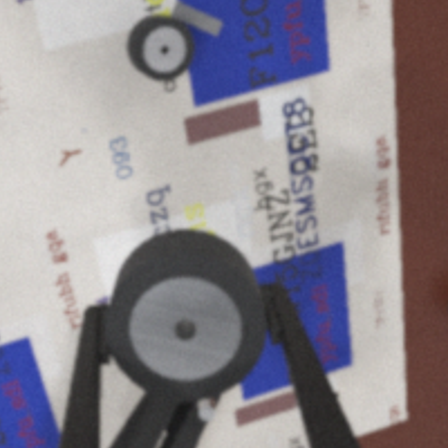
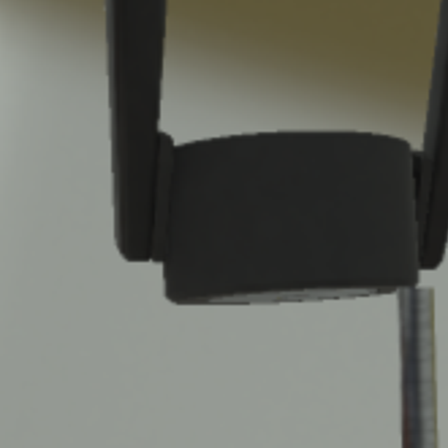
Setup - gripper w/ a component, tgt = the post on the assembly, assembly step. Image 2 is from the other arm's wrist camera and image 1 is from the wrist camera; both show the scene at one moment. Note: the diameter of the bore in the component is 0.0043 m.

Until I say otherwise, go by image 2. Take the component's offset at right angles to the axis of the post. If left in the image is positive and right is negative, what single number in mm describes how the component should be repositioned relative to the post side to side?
-13.1 mm
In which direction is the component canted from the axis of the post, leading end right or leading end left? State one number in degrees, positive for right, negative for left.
2
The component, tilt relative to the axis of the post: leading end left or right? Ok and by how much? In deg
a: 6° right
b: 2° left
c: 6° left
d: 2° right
d
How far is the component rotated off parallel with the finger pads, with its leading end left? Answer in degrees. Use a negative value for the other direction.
-3
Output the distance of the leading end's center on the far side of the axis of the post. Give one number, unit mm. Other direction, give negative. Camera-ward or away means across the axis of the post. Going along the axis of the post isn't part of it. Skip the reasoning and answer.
25.5
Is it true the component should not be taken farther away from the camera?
Yes
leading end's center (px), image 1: (185, 297)
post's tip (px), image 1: (207, 413)
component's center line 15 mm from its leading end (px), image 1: (185, 326)
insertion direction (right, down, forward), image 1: [0.04, -0.34, 0.94]
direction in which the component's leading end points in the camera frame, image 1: [0.07, -0.33, 0.94]
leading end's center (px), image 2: (294, 296)
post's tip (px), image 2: (415, 287)
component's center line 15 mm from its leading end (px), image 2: (285, 169)
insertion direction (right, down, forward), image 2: [0.03, 1.00, 0.06]
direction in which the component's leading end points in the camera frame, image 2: [0.06, 1.00, 0.06]
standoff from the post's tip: 0.7 mm
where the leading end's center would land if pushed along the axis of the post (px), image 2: (294, 301)
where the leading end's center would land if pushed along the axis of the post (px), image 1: (185, 295)
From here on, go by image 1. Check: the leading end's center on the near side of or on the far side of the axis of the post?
near side
